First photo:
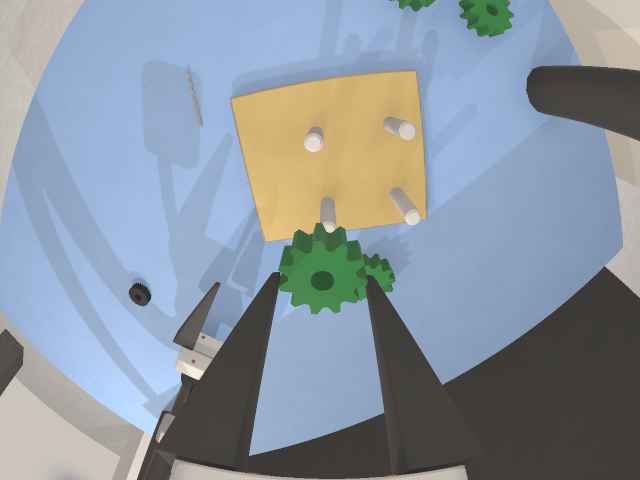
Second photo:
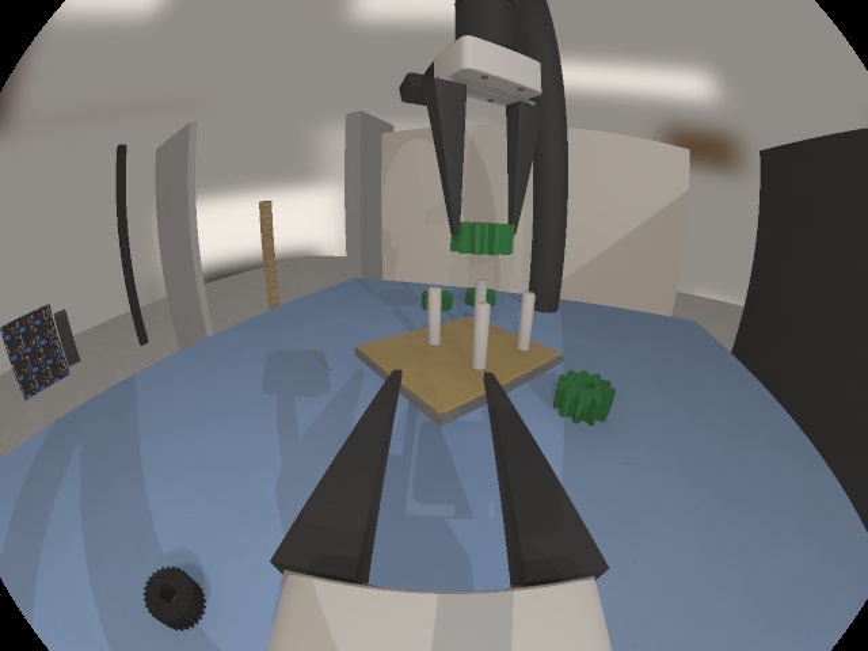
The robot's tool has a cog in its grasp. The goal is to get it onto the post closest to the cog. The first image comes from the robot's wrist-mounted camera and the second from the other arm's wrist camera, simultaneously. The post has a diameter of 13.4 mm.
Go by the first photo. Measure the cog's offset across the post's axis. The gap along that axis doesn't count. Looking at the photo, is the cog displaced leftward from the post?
Yes
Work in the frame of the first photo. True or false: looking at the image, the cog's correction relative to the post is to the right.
True
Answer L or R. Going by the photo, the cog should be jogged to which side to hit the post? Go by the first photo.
R
